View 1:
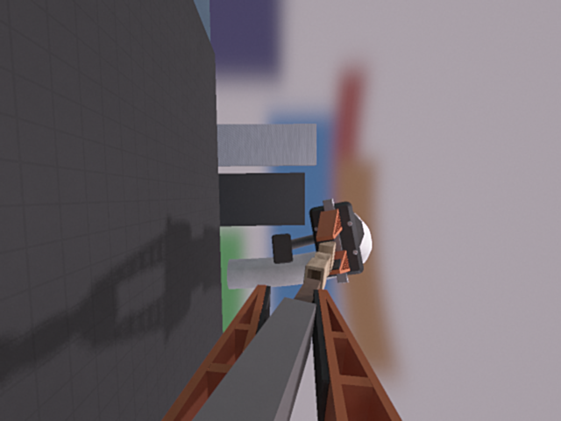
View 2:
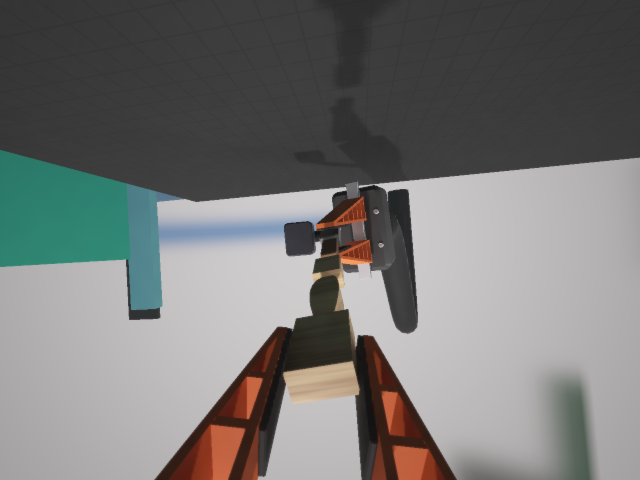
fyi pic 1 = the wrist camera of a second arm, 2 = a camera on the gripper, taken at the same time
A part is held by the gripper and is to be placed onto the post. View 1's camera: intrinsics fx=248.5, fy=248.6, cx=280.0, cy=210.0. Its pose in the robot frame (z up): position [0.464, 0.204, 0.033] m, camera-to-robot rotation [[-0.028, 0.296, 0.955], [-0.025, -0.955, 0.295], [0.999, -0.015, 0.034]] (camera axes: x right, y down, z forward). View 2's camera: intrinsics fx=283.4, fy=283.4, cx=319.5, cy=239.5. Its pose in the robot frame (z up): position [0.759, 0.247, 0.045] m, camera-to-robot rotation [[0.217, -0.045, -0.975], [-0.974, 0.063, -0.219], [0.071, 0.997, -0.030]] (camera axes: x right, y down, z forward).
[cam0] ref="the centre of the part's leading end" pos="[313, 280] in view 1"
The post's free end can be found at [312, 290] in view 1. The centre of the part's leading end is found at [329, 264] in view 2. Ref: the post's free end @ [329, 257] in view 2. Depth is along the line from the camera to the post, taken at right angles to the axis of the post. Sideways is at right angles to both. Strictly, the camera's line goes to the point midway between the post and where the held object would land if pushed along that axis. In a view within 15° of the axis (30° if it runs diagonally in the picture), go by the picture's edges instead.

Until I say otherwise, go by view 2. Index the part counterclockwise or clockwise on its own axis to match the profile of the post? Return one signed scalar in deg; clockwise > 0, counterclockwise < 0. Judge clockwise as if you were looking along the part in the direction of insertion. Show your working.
Across its leading end, its midline runs from [317, 267] to [341, 262]
Matched to the post, that would run from [317, 267] to [341, 262]
So it's rolled about 0°
=> 0
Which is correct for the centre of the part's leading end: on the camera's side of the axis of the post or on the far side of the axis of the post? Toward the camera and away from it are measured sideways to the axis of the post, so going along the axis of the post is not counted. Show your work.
View 2: leading end at [329, 264], post at [329, 257]
View 1: leading end at [313, 280], post at [312, 290]
Let g be the gap along the axis, d the offset away from view 2's camera, and s the offset to the right in view 2
s ≈ 0.3 mm
In view 2 it looks 4.0 mm out along the axis: 0.34 g + 0.94 d = 4.0
In view 1 it looks -1.7 mm across the axis (right is positive): 0.83 d + 0.56 s = -1.7
Solving: g = 18.0 mm, d = -2.3 mm
=> camera's side
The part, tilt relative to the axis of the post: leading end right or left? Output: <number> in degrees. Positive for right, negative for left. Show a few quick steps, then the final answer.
Leading end at [329, 264]
50 mm back along its center line: [326, 309]
If it were straight, that would be at [326, 309]
The difference has a component of 0.3 px right
At about 2.44 px/mm, that's 0.3 / 2.44 = 0.1 mm
Its back end leans asin(0.1 / 50) = 0° that way
=> 0
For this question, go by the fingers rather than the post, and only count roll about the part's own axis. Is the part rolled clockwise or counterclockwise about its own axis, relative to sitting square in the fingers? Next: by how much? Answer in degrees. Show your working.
Across its leading end, its midline runs from [317, 267] to [341, 262]
Square in the fingers, that would run from [316, 263] to [341, 265]
So it's rolled about 18° counterclockwise
=> counterclockwise, 18 deg
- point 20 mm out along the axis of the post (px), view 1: [317, 278]
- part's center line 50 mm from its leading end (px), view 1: [323, 261]
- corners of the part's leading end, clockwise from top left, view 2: [314, 258], [339, 253], [343, 270], [319, 275]
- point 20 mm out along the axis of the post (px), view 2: [328, 269]
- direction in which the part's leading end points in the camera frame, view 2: [0.06, -0.28, 0.96]
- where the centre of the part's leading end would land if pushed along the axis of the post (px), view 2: [330, 254]
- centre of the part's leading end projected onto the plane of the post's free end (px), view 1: [307, 291]
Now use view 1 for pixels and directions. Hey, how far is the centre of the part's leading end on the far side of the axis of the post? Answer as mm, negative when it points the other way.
1.5
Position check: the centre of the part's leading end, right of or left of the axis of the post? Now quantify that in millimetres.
left, 1.7 mm
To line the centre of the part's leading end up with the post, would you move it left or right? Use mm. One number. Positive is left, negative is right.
-1.7
